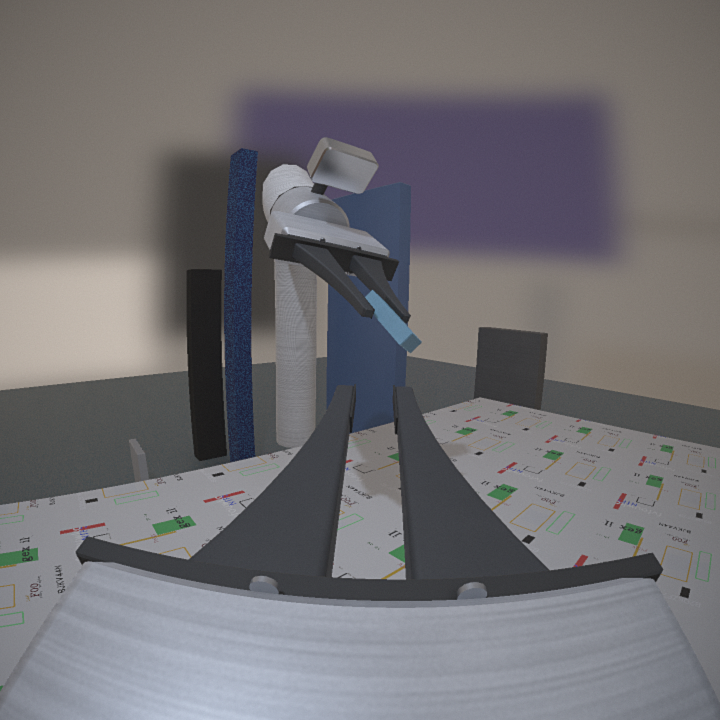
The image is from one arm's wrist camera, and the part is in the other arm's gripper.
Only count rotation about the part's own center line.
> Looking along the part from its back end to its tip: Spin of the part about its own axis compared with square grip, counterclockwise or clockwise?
counterclockwise
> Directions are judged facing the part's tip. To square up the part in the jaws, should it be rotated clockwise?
no
